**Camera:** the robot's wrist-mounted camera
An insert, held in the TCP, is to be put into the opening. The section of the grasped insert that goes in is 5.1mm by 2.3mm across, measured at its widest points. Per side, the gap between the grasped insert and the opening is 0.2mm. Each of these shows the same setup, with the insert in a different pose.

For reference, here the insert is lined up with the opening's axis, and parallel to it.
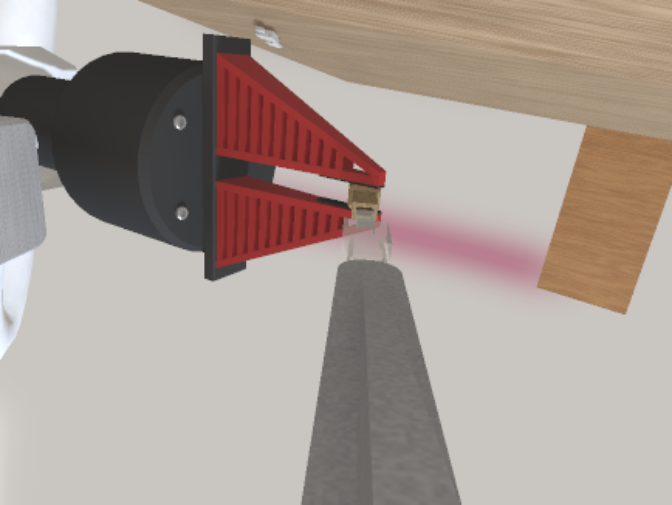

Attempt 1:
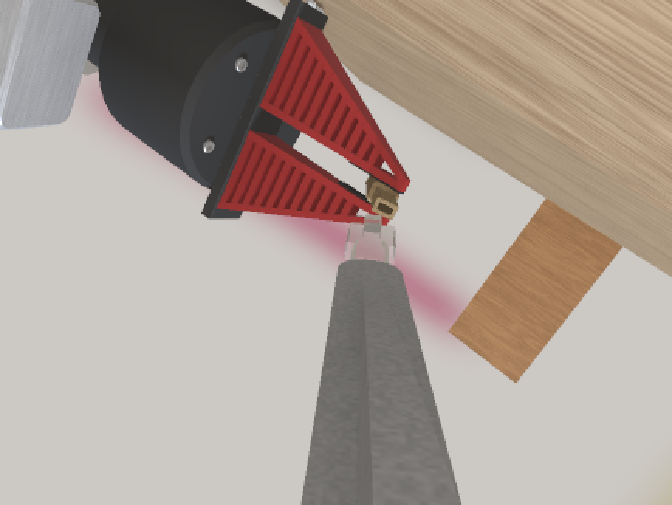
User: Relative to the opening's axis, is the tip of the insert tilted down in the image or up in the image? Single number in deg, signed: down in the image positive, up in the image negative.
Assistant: 1
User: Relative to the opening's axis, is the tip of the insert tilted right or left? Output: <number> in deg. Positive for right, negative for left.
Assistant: 3
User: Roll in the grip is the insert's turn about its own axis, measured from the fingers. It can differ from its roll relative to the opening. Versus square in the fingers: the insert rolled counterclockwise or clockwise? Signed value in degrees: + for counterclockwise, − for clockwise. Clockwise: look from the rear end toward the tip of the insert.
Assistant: 0
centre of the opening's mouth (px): (385, 208)
